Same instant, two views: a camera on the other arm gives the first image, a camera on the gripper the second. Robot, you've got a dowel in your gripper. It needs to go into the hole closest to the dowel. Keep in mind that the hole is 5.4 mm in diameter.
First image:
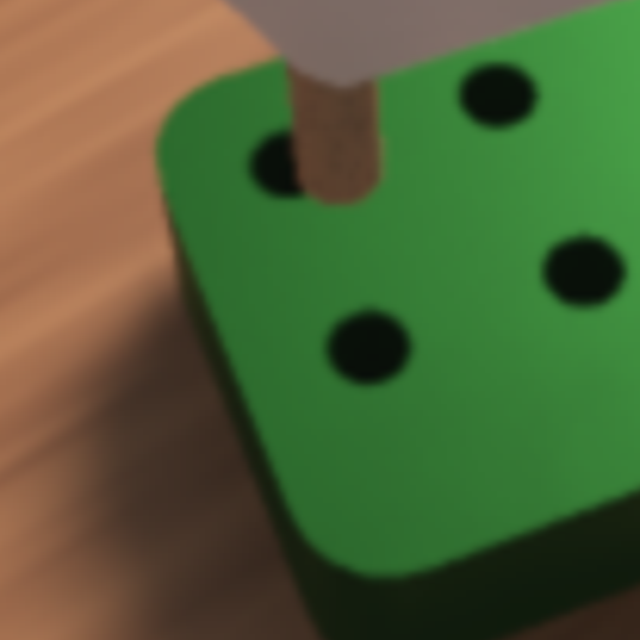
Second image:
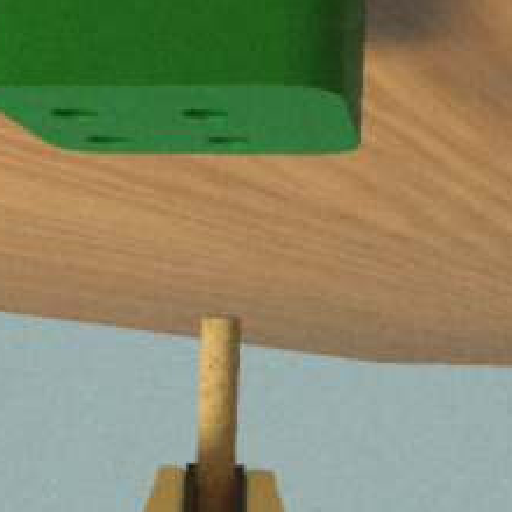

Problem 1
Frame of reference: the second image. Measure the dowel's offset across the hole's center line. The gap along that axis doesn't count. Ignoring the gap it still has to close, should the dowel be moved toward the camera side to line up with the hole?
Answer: Yes
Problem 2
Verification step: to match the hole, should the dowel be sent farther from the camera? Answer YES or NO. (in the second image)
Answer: NO
